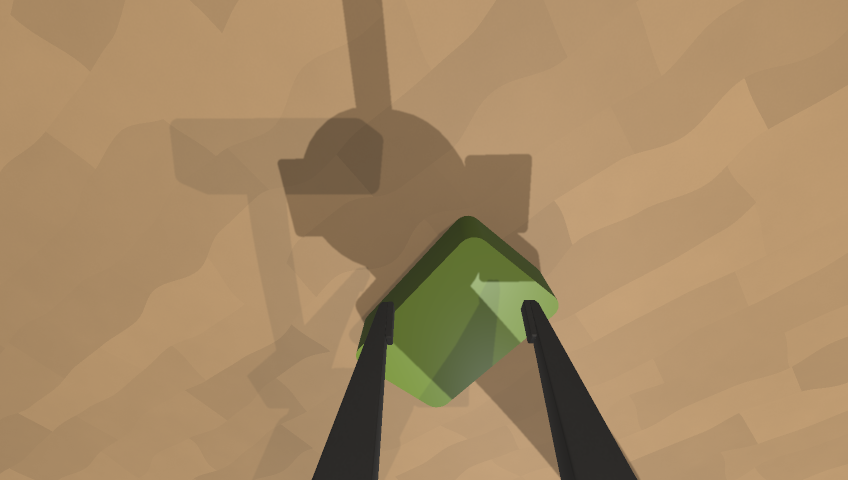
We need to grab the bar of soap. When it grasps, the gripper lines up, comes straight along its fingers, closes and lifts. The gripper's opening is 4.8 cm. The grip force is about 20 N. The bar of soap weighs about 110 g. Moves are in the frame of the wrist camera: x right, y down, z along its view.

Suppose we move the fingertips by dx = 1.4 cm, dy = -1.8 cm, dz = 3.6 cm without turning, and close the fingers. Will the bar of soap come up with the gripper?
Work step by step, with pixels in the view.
Open fingertips: (428, 253) and (528, 252)
Their height above the table: 1.3 cm
Way in: a finger hits the bar of soap at (535, 284).
Answer: No

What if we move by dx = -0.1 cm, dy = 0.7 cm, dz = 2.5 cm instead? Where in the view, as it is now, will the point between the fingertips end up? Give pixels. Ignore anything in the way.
(450, 309)
